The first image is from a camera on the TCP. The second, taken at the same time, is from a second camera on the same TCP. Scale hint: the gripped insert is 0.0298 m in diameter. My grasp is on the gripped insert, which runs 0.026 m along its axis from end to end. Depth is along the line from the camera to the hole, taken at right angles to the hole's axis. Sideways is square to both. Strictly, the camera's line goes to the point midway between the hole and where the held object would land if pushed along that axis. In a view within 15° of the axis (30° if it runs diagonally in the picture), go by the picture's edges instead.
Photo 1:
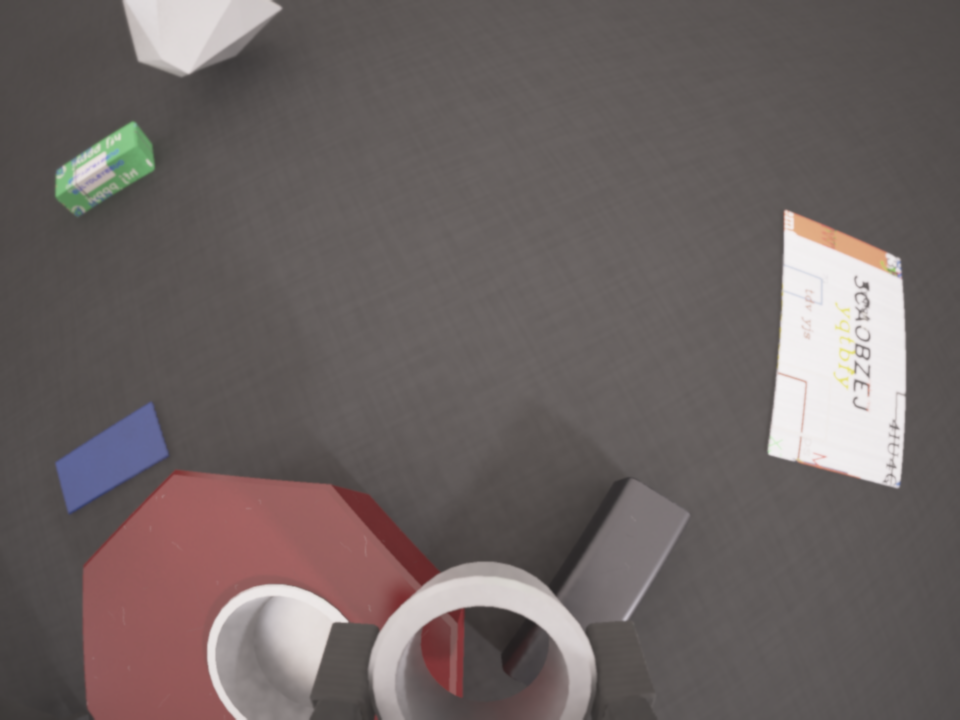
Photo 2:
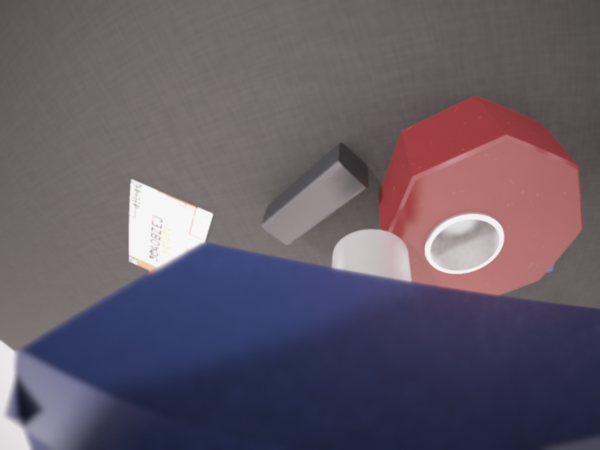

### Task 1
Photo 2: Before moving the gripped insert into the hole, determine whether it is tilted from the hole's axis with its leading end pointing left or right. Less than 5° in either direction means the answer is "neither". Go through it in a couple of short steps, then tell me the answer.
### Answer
Leading end at (370, 256)
10 mm back along its center line: (370, 276)
If it were straight, that would be at (370, 276)
The difference has a component of 0.3 px right
At about 2.64 px/mm, that's 0.3 / 2.64 = 0.1 mm
Its back end leans asin(0.1 / 10) = 1° that way, so its leading end points left
Answer: neither
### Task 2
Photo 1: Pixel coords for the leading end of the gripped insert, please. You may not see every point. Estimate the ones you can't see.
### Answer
(484, 643)
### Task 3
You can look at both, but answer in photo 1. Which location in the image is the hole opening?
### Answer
(283, 669)
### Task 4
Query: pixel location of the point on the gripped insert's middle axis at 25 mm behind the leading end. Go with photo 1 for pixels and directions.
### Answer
(481, 685)
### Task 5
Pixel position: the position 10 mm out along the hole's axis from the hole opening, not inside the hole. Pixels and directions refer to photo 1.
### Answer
(263, 682)
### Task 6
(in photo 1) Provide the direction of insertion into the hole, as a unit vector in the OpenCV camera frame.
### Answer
[0.01, 0.30, 0.95]
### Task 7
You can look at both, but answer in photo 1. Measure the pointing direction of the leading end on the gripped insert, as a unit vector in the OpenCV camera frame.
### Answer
[0.02, 0.30, 0.95]
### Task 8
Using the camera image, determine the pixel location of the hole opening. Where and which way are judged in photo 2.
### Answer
(465, 247)
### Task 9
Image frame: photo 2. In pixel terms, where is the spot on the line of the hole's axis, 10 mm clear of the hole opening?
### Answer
(470, 265)
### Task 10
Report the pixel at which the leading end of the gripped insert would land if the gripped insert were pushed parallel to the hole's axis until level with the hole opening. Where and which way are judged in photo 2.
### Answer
(370, 246)
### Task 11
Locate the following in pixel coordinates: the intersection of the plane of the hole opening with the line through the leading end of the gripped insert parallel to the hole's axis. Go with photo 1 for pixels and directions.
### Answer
(484, 636)
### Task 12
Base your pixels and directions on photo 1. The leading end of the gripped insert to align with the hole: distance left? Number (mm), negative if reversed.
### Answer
+39.1
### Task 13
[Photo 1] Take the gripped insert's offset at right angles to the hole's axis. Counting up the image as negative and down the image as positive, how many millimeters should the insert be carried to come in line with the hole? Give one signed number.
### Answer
+9.5 mm
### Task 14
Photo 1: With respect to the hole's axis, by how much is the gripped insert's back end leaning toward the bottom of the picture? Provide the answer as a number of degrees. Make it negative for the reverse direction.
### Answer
0
